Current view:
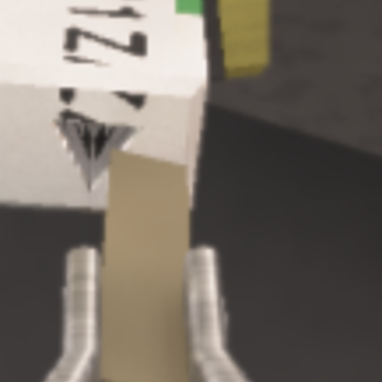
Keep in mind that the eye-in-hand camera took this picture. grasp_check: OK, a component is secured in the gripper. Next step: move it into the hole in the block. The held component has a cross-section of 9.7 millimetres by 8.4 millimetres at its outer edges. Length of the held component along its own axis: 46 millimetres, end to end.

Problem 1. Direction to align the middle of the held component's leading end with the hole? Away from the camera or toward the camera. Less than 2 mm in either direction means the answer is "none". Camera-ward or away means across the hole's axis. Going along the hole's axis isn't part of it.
toward
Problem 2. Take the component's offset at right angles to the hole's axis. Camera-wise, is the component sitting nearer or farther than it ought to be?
farther
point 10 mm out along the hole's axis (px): (92, 190)
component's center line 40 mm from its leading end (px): (138, 373)
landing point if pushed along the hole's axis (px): (143, 172)
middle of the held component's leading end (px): (143, 175)
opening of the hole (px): (94, 146)
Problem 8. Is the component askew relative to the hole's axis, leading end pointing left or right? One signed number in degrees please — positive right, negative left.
1
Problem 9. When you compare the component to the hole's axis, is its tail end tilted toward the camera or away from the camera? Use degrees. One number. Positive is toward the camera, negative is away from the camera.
2
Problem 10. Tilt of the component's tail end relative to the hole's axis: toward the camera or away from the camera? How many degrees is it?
toward, 2°
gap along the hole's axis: 0.8 mm
